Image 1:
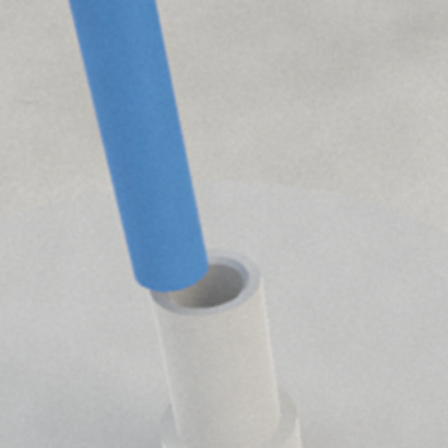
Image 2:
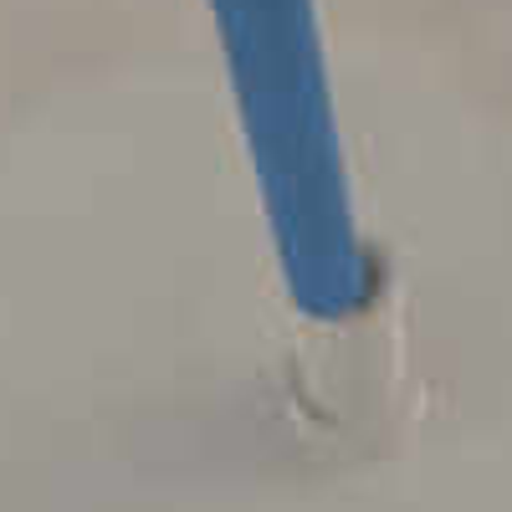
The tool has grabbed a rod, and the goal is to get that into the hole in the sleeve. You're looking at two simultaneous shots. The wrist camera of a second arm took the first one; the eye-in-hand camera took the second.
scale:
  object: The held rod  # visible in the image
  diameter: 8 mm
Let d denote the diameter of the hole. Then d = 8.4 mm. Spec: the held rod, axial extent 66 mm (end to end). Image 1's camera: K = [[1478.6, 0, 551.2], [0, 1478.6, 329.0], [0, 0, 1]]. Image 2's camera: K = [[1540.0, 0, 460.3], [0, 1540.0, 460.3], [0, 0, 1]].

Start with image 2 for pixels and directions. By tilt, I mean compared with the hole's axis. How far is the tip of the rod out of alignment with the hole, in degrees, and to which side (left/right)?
2.5 degrees, right
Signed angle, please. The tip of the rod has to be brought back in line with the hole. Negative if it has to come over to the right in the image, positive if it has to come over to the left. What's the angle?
2.5°
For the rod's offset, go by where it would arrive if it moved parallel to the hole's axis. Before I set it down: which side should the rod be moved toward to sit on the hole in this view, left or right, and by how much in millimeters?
Right, 2 millimeters
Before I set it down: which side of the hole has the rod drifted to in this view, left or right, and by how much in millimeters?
Left, 2 millimeters
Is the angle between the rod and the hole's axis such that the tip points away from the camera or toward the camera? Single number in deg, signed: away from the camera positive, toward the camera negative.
-0.5
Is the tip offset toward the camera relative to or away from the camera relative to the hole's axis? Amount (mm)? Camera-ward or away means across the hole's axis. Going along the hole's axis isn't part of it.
toward, 3 mm
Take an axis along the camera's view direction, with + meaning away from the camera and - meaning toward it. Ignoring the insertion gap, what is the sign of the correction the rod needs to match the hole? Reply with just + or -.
+
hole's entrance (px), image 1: (205, 281)
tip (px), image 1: (172, 273)
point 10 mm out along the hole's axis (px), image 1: (192, 207)
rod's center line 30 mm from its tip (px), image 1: (116, 19)
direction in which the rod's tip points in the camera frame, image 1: [0.02, 0.79, 0.61]
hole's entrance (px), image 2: (342, 274)
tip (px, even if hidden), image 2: (326, 287)
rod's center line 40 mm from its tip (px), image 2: (265, 17)
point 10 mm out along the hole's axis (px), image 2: (334, 220)
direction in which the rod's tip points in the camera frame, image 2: [0.05, 0.44, 0.89]
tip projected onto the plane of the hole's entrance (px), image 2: (328, 300)
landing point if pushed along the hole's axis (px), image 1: (175, 292)
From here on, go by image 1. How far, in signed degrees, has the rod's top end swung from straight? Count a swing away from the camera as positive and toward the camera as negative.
+2.0°
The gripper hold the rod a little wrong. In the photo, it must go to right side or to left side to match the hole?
Right side
